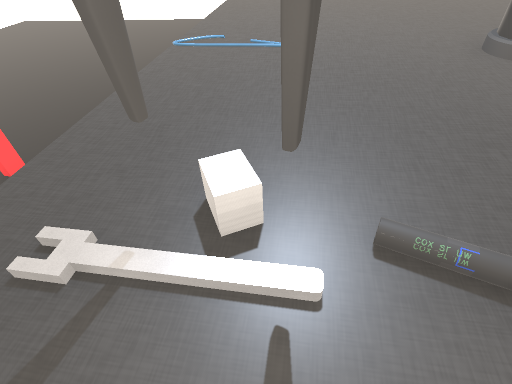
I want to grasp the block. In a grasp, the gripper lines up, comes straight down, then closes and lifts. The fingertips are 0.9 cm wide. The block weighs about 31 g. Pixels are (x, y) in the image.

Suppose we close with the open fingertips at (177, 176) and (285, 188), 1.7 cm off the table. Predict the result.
It's held firmly, and lifts cleanly.
